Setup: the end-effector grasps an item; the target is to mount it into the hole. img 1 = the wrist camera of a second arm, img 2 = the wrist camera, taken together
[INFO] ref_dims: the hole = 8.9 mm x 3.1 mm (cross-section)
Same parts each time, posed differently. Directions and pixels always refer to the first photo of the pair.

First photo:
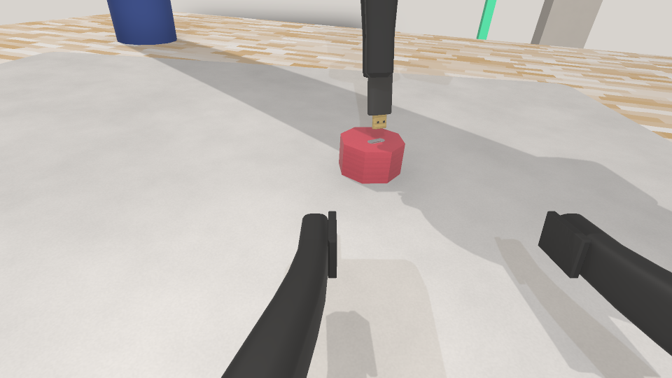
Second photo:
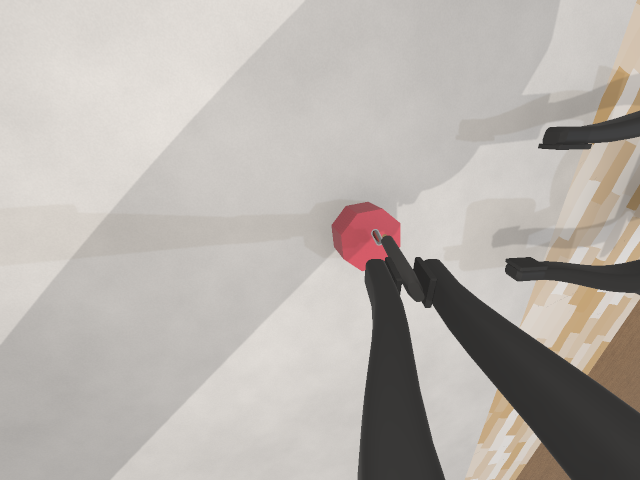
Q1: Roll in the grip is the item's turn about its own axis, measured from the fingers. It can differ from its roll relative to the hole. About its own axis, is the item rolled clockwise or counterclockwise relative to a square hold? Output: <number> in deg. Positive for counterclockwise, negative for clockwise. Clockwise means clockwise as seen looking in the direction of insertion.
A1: 30

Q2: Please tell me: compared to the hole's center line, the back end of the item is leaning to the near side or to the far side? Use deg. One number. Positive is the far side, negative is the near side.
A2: 13

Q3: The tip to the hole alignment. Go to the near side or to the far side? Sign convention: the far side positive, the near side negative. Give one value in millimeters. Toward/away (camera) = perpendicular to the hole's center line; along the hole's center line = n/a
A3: 1.4

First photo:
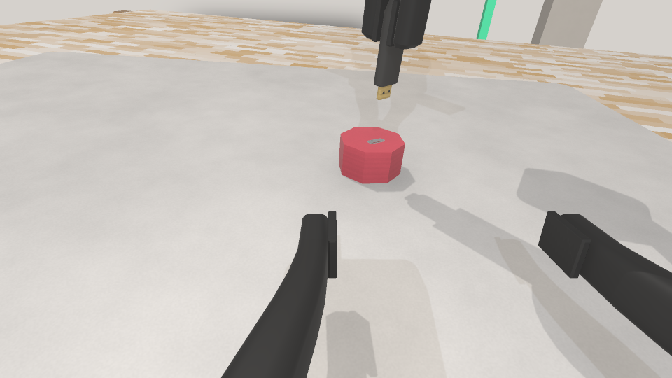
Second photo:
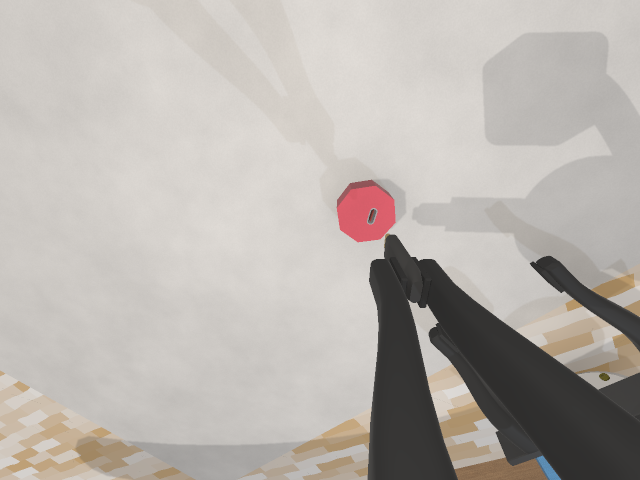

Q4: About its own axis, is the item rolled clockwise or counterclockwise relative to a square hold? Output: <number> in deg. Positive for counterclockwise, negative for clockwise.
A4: 0

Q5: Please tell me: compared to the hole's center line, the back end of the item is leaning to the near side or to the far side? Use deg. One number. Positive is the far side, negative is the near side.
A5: -3

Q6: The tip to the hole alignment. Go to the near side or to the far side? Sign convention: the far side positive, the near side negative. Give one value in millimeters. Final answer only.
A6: 6.4

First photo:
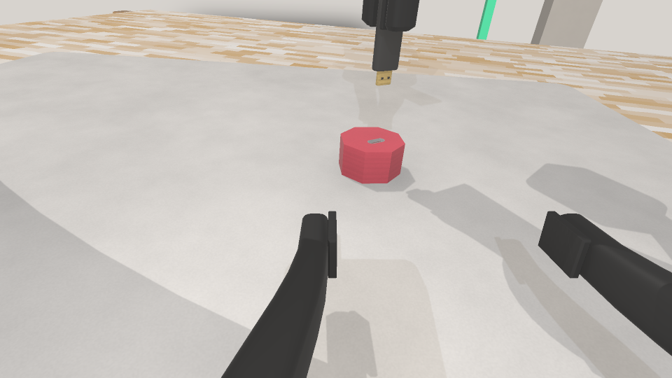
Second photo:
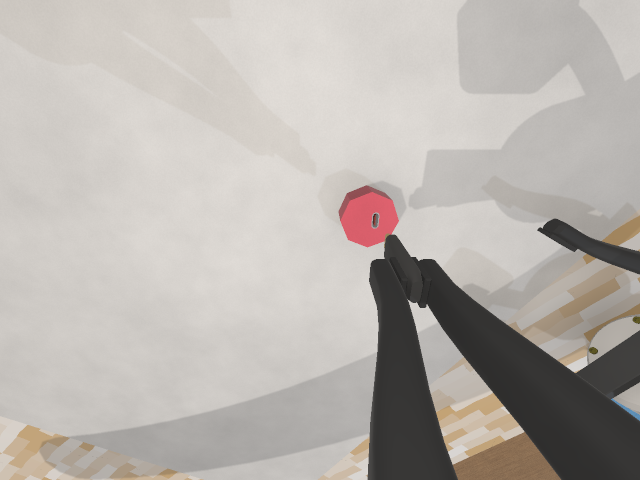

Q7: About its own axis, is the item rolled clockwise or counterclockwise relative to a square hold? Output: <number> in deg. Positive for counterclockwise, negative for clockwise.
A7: 0

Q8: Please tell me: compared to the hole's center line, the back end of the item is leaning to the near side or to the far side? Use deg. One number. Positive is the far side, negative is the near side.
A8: 0

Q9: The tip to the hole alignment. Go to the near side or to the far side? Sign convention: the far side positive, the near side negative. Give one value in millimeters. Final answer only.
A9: 0.0
